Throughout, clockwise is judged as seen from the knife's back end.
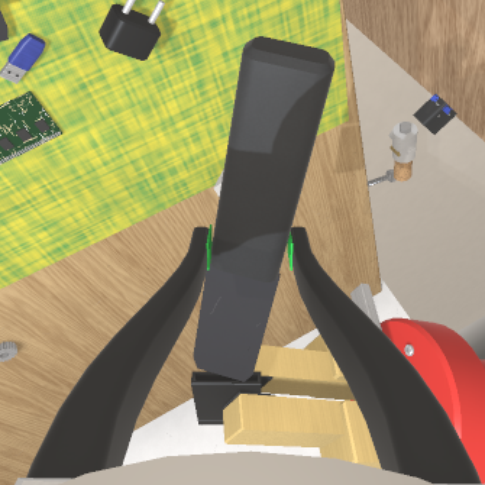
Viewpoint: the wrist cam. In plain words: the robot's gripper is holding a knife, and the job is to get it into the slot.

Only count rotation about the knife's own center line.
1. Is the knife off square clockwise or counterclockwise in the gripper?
clockwise
